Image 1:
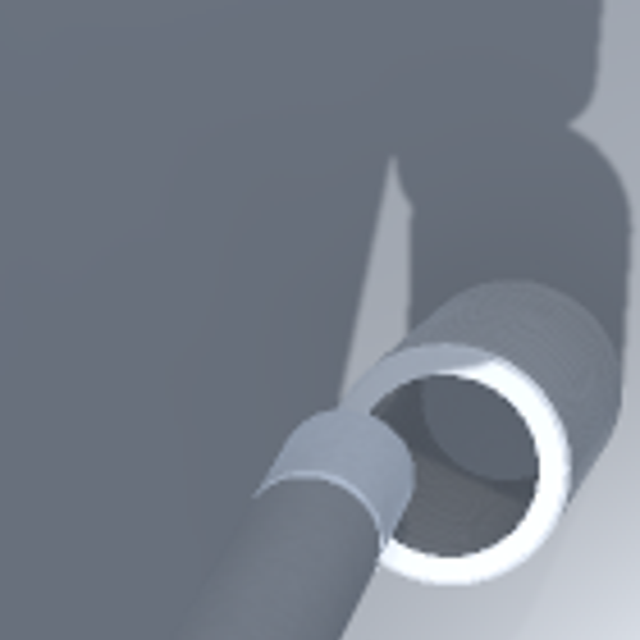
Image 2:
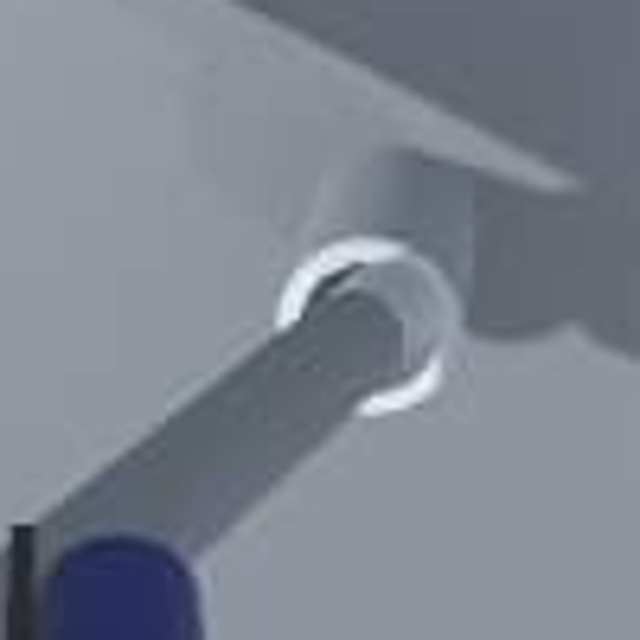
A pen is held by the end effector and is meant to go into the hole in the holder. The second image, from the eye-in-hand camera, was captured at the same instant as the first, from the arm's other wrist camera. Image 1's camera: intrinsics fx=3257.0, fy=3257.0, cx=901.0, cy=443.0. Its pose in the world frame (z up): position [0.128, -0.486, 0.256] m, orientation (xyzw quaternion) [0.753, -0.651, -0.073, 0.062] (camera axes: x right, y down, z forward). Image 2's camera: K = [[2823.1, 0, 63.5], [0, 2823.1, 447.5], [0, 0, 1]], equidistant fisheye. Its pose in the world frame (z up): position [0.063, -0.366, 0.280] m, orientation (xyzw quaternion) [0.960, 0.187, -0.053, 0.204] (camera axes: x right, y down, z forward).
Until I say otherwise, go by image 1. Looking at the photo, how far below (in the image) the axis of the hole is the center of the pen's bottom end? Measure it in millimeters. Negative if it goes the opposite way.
-1.5

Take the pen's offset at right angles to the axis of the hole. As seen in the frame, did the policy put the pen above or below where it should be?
Above

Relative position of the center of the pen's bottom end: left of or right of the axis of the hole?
Left

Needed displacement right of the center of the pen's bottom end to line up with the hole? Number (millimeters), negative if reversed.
5.2

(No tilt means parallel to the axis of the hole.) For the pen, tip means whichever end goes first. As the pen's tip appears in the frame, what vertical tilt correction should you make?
Tip tilted down

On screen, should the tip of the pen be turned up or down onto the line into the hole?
down

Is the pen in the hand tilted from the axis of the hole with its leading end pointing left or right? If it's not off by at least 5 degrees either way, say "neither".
neither

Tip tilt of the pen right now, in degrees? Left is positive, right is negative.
-2°
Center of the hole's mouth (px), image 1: [446, 466]
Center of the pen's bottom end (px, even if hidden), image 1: [351, 465]
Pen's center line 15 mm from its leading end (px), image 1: [300, 559]
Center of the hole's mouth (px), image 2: [369, 329]
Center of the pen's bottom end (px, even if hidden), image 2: [393, 306]
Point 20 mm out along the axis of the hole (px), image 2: [351, 405]
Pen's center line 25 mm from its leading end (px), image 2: [311, 377]
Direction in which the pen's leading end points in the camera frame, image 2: [0.38, -0.28, 0.88]
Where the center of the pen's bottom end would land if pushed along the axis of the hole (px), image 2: [398, 281]
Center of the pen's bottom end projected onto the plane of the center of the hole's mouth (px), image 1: [371, 445]
